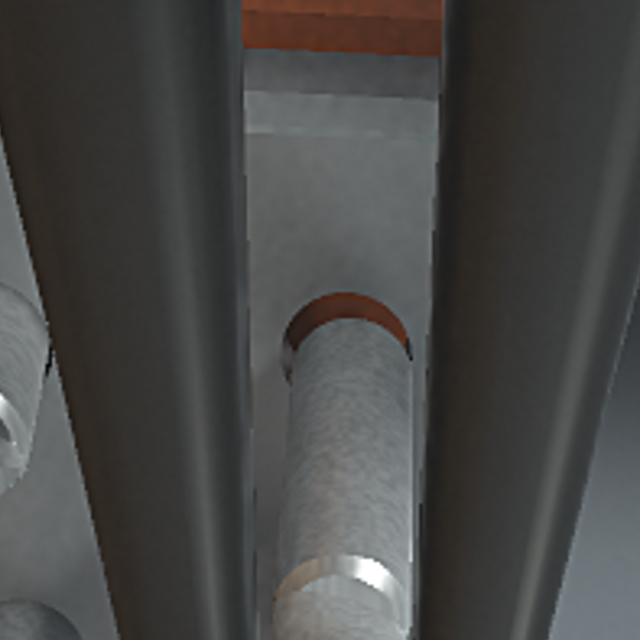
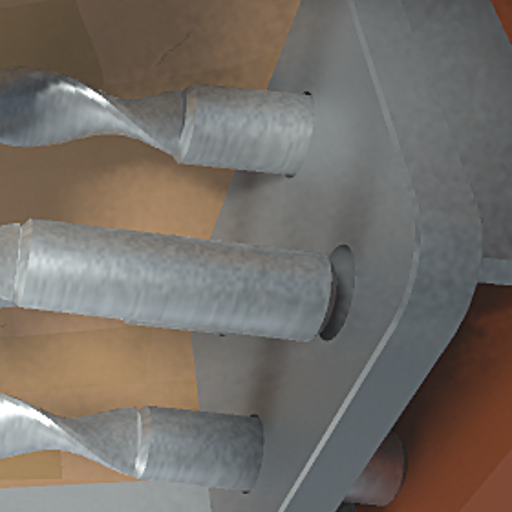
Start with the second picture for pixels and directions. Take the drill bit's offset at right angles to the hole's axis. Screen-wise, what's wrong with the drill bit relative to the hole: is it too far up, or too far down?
It's too far down on the screen.

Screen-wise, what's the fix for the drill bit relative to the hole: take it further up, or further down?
Take it further up on the screen.

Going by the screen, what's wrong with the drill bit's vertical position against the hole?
It's low
